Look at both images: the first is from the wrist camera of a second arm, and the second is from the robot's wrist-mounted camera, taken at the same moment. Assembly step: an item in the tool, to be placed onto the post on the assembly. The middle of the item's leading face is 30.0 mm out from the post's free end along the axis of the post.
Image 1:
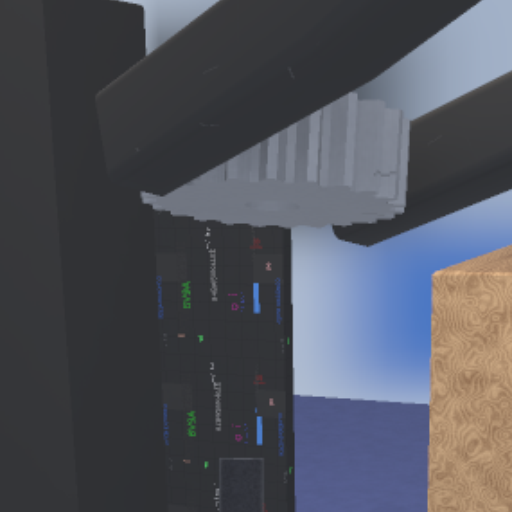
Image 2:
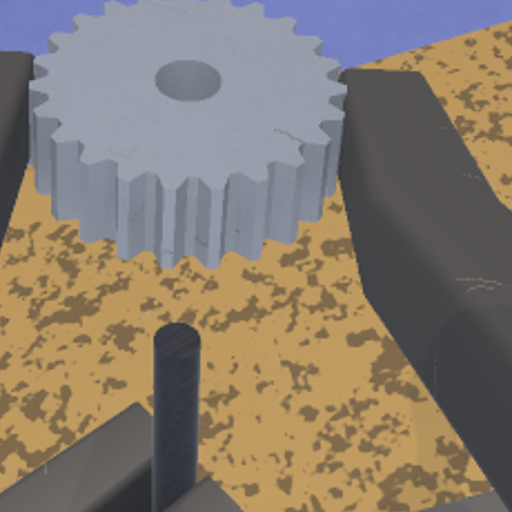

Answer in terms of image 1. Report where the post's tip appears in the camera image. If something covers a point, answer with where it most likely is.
[241, 458]
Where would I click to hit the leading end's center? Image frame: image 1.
[272, 206]
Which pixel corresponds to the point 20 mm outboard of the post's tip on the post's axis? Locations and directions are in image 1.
[241, 293]
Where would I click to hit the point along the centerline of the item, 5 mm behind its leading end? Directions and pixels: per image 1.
[274, 163]
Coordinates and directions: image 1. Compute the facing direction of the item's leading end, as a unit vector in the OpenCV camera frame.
[-0.05, 1.00, 0.06]
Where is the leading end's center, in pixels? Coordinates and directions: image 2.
[184, 156]
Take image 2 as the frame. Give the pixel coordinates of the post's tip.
[177, 339]
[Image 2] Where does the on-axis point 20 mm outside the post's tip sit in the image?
[179, 203]
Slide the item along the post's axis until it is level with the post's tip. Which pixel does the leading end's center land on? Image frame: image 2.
[180, 369]
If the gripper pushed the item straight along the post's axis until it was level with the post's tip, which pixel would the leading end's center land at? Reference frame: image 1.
[271, 459]
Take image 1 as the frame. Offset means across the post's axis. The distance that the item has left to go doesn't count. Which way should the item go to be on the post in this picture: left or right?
left
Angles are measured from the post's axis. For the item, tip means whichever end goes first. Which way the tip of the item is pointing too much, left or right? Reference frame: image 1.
It points too much to the left.
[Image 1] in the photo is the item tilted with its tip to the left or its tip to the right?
left
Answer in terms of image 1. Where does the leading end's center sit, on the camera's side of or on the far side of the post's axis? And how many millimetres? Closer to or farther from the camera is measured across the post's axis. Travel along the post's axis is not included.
2 mm to the camera's side
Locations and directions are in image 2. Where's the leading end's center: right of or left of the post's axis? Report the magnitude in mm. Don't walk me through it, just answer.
0 mm
